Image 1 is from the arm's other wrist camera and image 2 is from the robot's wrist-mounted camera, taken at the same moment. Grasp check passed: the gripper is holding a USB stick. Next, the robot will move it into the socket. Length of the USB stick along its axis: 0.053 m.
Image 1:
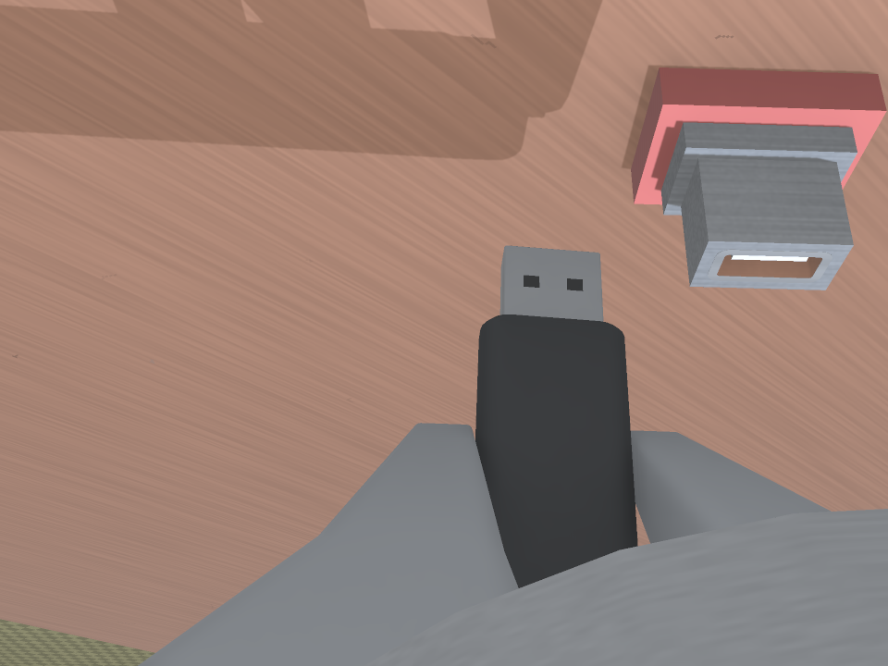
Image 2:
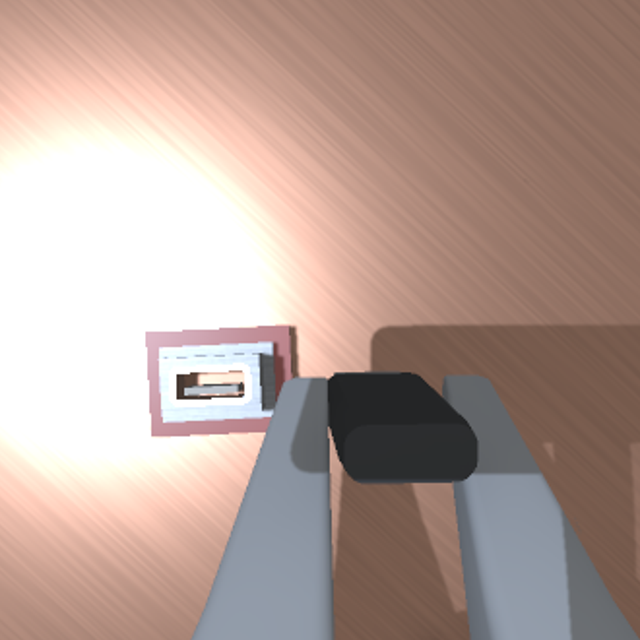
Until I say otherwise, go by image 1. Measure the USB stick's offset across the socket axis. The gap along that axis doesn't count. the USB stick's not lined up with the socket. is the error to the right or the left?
to the left
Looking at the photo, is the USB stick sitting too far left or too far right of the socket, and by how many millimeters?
Too far left, 27 mm
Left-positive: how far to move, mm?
-27 mm
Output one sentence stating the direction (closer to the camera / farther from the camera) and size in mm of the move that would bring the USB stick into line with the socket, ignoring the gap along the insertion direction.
Move it 8 mm farther from the camera.
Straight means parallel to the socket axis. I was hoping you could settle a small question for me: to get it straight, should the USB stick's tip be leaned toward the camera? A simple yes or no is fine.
Yes
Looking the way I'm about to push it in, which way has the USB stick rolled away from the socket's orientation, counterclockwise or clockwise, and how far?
Clockwise, 2°.
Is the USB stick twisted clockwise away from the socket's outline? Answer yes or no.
Yes
